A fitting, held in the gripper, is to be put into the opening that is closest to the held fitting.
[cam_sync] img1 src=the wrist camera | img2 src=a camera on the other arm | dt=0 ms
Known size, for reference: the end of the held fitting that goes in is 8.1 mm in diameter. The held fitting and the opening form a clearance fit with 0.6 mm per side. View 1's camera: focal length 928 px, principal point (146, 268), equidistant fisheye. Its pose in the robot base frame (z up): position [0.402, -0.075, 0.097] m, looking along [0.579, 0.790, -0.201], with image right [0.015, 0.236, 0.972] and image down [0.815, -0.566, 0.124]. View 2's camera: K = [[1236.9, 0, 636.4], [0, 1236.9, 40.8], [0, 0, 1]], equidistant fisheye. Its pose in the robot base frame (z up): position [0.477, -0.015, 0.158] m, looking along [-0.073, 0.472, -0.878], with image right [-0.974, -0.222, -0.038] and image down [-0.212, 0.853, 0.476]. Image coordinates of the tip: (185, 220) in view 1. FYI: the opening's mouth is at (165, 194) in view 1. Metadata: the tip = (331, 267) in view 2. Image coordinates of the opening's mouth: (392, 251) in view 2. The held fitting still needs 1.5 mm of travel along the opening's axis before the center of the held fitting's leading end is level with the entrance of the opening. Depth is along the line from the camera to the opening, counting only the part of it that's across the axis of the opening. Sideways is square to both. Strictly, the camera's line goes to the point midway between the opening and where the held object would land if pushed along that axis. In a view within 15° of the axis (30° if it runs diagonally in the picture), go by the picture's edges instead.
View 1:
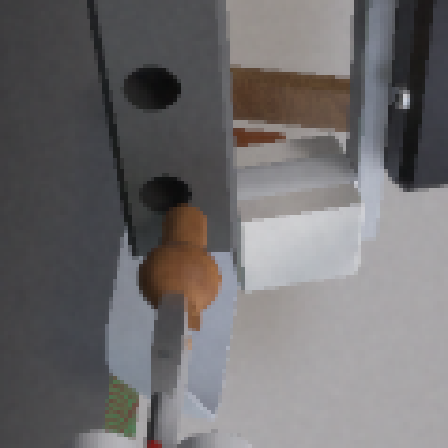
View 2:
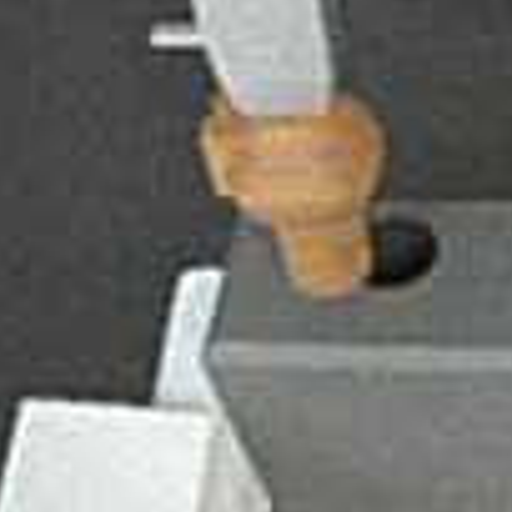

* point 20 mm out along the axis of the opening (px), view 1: (165, 280)

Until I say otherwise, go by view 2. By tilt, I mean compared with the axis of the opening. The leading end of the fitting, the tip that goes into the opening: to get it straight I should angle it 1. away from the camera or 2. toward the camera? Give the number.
1

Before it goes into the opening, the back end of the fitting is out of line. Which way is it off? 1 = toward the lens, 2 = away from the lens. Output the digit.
2
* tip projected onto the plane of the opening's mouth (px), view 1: (185, 214)
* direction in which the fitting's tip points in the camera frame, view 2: [0.03, 0.82, 0.58]
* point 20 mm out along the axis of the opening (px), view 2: (355, 102)
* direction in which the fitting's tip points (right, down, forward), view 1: [0.11, -0.76, 0.65]
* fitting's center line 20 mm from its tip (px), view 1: (176, 307)
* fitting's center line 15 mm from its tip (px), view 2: (299, 146)
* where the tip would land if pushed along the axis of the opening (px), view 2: (334, 276)
